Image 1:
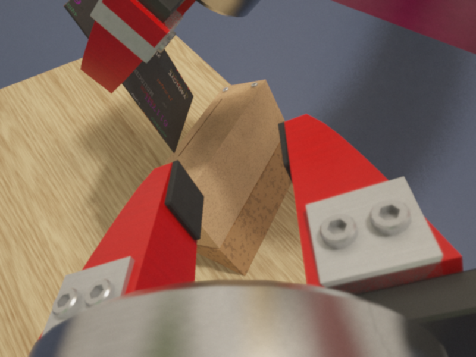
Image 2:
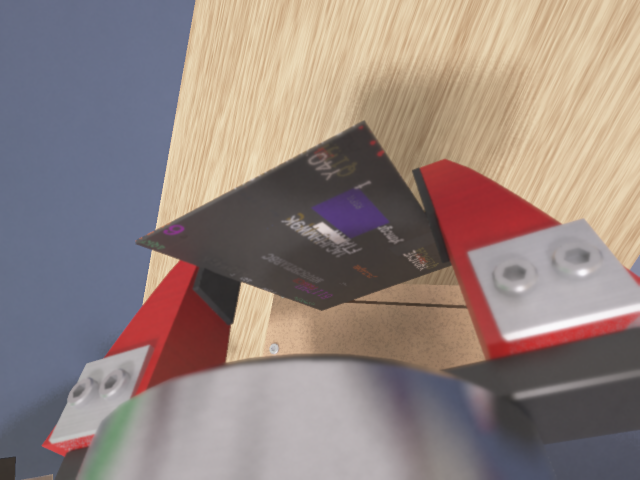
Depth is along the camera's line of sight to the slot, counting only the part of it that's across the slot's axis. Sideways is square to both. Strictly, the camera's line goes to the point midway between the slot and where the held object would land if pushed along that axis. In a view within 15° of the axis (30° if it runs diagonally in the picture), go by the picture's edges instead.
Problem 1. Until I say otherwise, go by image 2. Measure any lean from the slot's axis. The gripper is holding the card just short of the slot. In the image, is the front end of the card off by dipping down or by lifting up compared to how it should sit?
up
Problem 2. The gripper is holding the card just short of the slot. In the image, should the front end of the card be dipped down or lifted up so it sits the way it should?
down
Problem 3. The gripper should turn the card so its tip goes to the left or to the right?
So the tip goes to the left.
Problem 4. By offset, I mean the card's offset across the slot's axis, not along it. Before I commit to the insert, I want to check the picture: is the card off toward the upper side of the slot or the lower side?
It's off toward the upper side in the picture.
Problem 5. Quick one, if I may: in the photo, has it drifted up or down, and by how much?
Up, 4.9 mm
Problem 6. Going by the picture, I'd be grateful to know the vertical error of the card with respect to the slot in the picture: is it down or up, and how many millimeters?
Up, 4.9 mm
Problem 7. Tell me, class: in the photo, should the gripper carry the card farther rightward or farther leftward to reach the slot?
It should carry it farther rightward.
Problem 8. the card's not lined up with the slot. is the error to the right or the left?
to the left
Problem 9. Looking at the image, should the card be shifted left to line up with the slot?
No
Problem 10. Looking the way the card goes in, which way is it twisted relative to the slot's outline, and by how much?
Counterclockwise, 20°
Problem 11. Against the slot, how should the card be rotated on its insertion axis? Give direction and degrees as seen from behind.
Clockwise 20°
